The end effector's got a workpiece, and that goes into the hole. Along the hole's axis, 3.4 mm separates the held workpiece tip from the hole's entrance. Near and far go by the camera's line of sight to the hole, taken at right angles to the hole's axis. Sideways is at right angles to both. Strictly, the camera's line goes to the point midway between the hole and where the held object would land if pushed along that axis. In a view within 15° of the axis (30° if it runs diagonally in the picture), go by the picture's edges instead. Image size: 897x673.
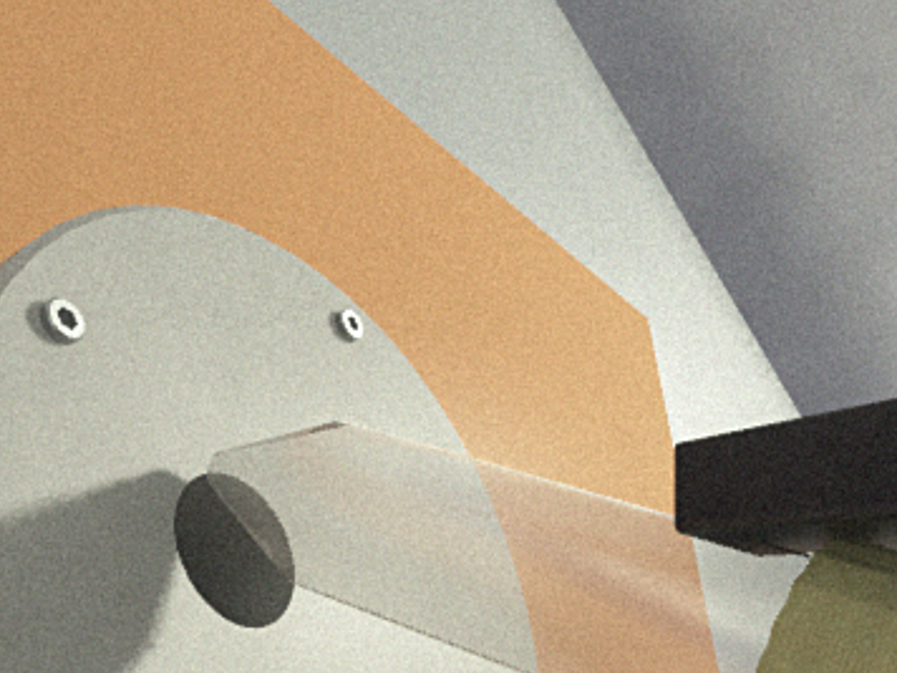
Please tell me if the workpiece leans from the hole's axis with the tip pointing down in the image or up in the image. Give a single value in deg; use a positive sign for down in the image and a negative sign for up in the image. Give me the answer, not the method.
-30
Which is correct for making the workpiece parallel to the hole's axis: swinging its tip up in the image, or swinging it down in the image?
down
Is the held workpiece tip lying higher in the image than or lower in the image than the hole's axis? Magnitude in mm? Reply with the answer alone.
higher, 10 mm
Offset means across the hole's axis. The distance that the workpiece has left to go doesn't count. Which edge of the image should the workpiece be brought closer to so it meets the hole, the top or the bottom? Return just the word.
bottom
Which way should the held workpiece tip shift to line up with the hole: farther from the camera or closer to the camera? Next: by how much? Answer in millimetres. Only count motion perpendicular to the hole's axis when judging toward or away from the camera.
0 mm
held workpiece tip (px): (222, 470)
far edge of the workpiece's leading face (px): (237, 466)
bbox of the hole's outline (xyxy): [174, 472, 294, 627]
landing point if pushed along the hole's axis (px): (203, 479)
